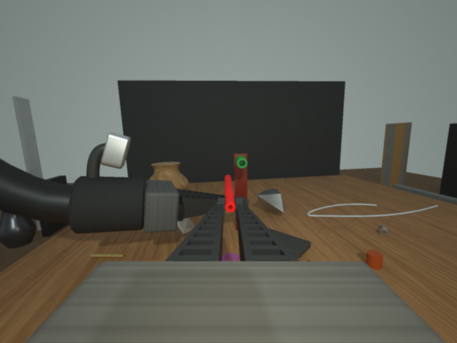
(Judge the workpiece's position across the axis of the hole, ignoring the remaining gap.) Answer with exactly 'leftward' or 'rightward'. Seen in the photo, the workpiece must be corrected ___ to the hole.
rightward
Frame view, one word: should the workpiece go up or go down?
up
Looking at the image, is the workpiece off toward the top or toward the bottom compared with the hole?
It's off toward the bottom of the image.
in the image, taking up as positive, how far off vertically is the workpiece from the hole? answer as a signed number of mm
-16.4 mm
